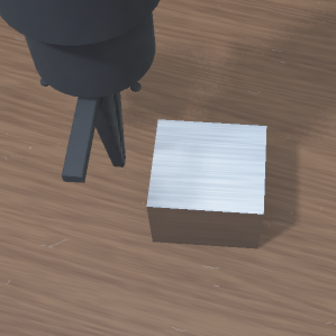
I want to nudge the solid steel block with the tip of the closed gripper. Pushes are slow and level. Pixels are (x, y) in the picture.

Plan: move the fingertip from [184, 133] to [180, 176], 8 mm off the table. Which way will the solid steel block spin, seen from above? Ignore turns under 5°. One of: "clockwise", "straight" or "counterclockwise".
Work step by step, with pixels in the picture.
In the picture, it goes mostly down.
The center of mass is at [208, 185]. Projected to the push's height, it's at [208, 197].
The push's line passes left of the center of mass.
Pushing down, left of the center of mass, turns it counterclockwise.
Answer: counterclockwise
